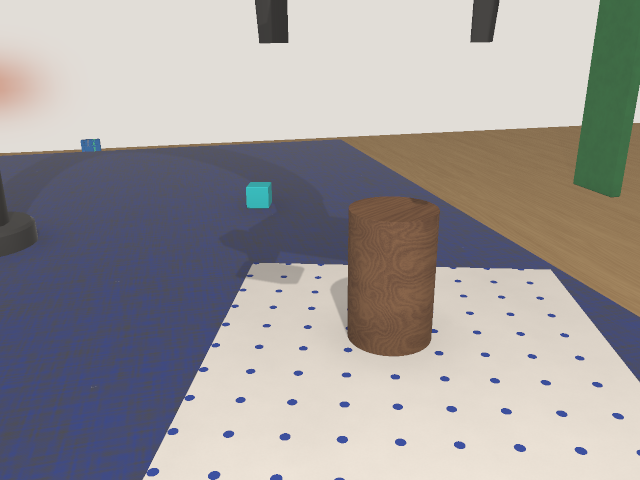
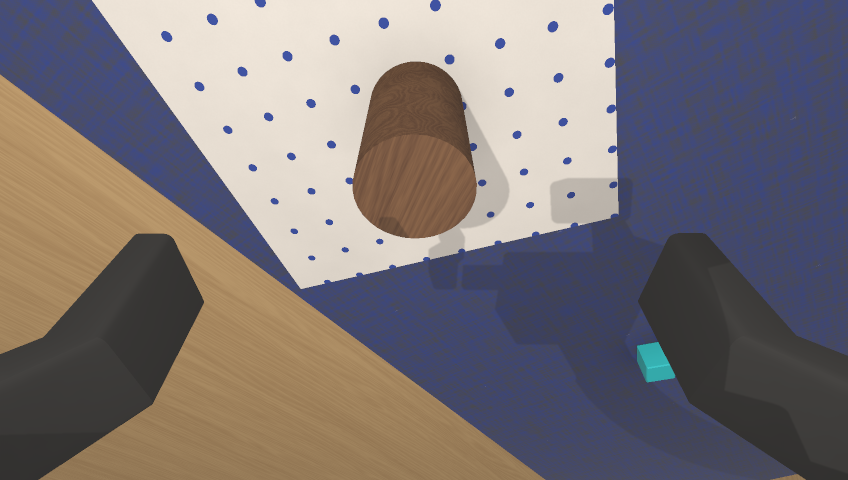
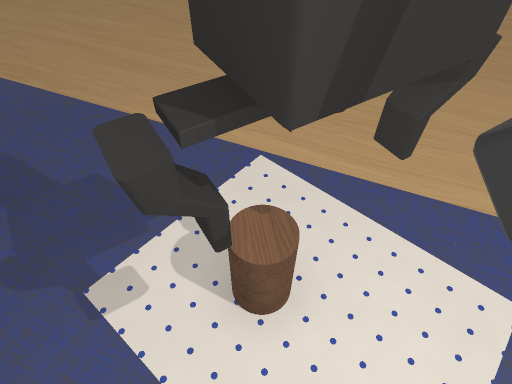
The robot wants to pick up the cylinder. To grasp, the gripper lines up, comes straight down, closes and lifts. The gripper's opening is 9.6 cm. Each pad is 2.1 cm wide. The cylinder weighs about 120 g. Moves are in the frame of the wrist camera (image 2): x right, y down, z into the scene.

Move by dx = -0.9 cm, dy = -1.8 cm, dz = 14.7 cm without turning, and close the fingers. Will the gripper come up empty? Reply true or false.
true

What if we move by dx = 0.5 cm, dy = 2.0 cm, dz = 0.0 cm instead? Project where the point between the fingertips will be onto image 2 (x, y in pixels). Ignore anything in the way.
(447, 367)
